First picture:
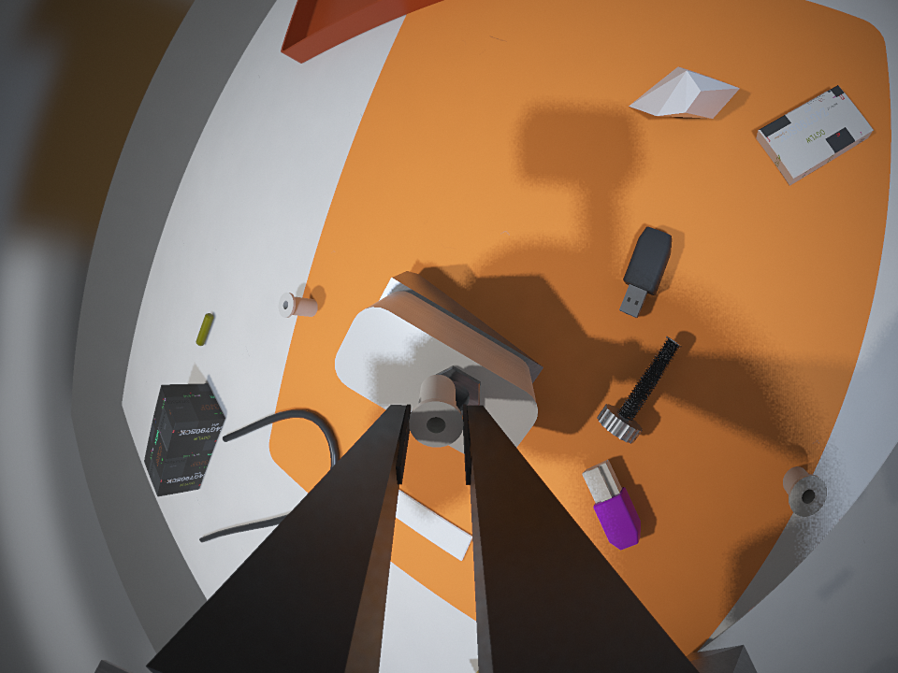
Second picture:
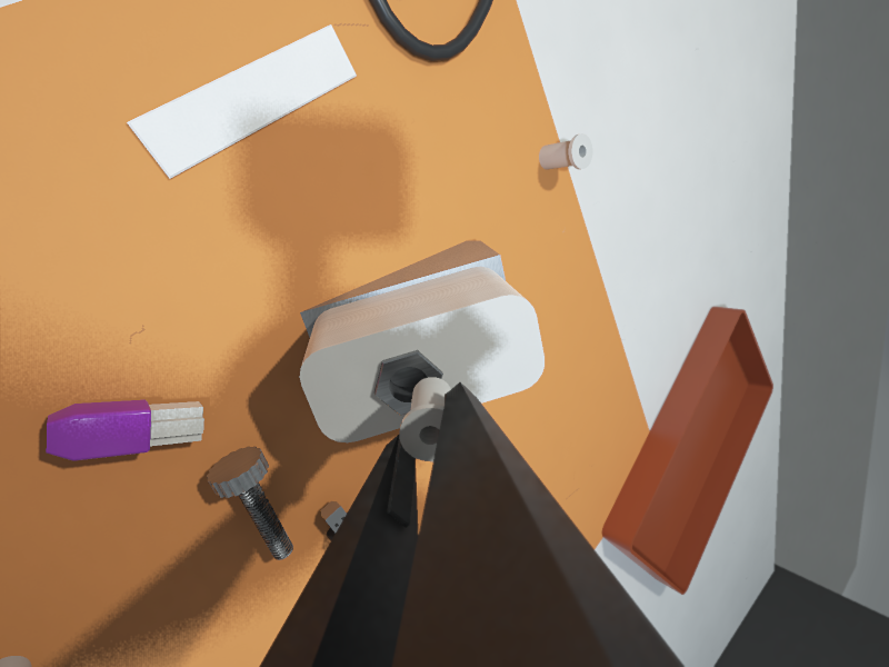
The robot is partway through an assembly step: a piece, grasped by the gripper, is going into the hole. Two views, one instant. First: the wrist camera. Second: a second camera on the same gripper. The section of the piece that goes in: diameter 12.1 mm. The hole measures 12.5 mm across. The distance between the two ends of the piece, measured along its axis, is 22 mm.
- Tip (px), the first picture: (437, 390)
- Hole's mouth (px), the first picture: (452, 397)
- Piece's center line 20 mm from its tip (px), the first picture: (436, 420)
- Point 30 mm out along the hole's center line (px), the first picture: (441, 435)
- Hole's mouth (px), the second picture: (409, 385)
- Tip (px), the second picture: (432, 395)
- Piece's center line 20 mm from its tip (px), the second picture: (430, 430)
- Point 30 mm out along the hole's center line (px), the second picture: (419, 436)
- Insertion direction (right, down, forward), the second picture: [-0.15, -0.34, 0.93]
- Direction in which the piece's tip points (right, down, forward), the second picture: [0.00, -0.35, 0.94]
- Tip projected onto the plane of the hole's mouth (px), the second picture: (429, 385)
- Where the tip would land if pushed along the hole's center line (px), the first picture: (440, 383)
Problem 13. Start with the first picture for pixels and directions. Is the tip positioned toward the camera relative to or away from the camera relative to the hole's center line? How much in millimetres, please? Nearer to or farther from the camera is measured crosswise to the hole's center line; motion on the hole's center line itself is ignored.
Toward, 3.6 mm
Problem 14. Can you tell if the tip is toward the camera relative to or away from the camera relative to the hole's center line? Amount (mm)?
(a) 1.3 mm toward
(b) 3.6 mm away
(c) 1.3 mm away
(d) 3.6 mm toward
d
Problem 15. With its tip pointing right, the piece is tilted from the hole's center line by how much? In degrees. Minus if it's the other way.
-8
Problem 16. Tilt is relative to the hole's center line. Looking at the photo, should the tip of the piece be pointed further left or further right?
It should be pointed further right.
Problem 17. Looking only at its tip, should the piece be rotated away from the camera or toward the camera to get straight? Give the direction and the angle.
Away from the camera, 4°
